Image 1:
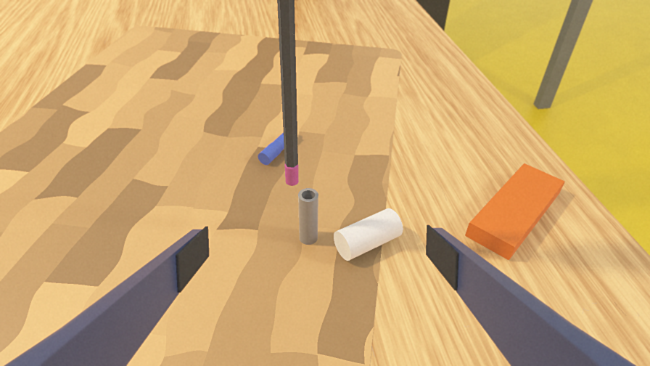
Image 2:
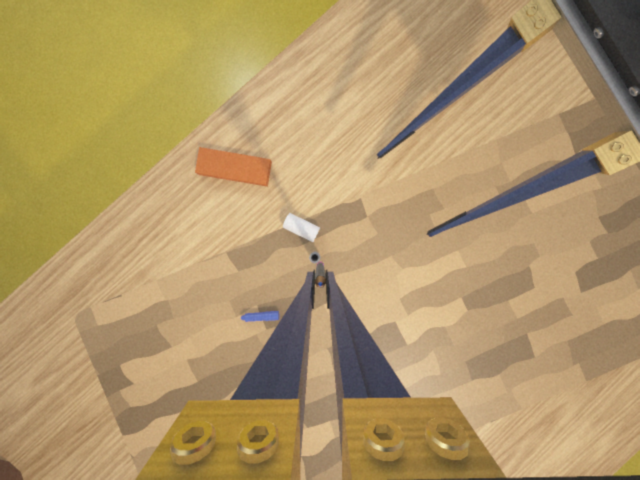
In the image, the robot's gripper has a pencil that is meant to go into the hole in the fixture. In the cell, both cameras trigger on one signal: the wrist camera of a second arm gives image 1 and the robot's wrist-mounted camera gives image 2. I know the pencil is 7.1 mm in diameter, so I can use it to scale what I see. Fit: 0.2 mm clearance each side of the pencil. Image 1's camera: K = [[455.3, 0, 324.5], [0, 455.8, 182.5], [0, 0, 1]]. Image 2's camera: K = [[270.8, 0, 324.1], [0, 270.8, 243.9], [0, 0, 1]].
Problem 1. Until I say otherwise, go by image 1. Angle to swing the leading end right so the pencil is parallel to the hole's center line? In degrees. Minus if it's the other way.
0
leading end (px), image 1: (292, 182)
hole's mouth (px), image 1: (308, 194)
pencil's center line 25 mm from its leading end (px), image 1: (290, 144)
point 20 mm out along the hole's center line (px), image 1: (308, 166)
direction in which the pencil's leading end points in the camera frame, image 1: [-0.02, 0.76, 0.65]
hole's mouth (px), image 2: (314, 257)
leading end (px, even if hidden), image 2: (320, 264)
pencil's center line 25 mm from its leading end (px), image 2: (320, 267)
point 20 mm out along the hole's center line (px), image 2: (314, 258)
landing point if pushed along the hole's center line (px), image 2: (320, 264)
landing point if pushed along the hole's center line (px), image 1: (292, 196)
